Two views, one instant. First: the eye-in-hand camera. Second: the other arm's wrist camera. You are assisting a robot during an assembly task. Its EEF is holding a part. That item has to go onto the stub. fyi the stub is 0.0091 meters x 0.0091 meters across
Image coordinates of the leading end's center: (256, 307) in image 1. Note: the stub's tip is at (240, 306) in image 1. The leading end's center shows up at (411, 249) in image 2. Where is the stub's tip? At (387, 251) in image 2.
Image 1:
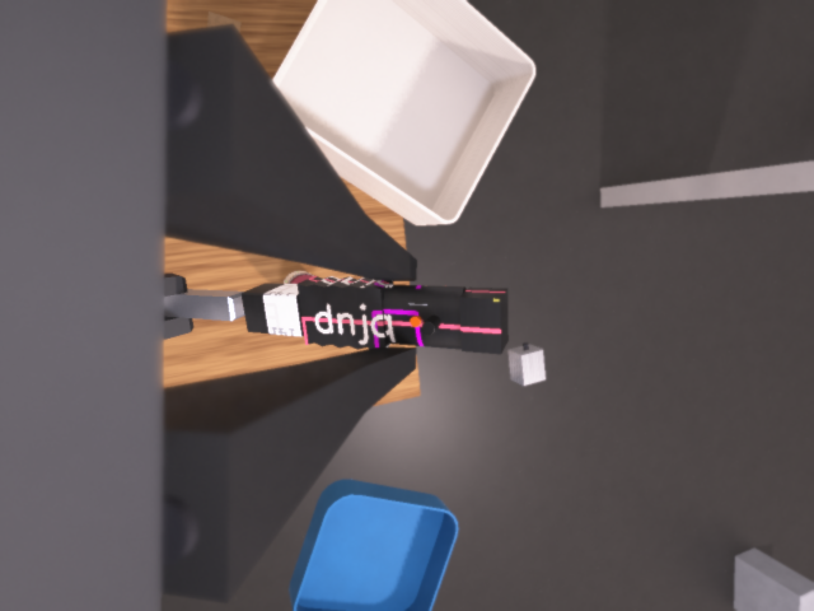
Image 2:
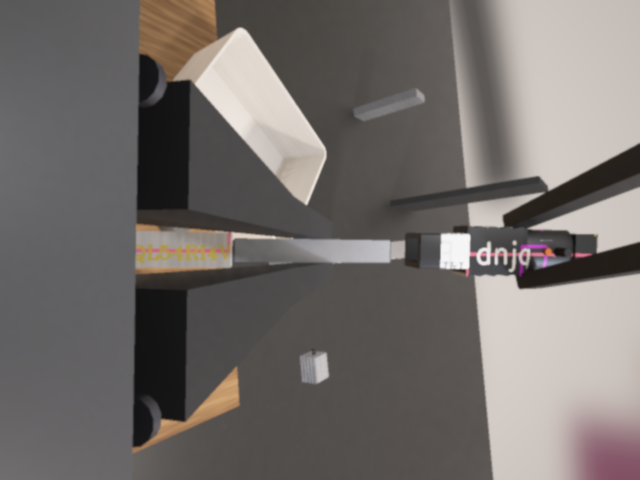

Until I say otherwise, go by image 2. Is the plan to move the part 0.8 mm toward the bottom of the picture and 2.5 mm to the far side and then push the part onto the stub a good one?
Not yet. Twist the part 3 deg clockwise, as seen from its tail end. Then make that move, and guide it straight on.

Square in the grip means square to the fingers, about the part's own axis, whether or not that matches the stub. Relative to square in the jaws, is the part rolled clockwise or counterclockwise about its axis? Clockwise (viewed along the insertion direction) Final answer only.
counterclockwise
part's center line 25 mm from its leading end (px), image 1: (316, 310)
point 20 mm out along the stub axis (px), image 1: (285, 308)
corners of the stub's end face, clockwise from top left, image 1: (232, 299), (245, 294), (247, 312), (235, 317)
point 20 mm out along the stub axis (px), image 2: (431, 251)
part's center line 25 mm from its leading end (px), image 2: (464, 250)
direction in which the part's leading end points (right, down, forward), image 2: [-0.98, -0.01, -0.22]
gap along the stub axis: 9.7 mm
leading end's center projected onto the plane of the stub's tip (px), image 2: (390, 249)
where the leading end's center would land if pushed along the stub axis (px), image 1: (235, 305)

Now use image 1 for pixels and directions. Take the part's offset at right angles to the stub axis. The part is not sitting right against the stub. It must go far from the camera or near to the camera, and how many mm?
Far from the camera, by 2.6 mm.
